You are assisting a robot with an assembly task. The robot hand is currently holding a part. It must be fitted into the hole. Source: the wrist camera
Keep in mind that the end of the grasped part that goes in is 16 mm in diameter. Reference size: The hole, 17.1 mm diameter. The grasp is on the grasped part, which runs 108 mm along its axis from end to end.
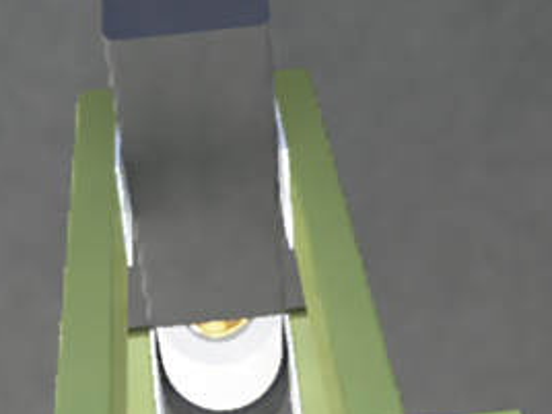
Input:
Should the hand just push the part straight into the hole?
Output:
Yes. It's lined up and straight, so slide it straight in.

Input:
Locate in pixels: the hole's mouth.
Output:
(217, 303)

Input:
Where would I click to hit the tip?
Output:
(216, 302)

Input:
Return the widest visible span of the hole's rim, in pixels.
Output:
79

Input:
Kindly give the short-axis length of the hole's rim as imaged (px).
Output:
77

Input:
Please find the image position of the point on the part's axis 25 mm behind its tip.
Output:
(210, 243)

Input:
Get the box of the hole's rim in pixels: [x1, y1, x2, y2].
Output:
[178, 265, 256, 343]

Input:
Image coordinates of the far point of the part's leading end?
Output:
(213, 270)

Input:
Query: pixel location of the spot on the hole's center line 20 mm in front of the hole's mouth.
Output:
(213, 257)

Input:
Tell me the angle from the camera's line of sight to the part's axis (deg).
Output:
26

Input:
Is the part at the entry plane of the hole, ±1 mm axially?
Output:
Yes

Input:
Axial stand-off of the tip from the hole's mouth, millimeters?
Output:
0 mm

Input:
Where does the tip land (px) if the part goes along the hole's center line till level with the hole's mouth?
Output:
(216, 303)

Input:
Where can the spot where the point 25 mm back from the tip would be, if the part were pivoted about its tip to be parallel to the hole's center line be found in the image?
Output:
(210, 243)
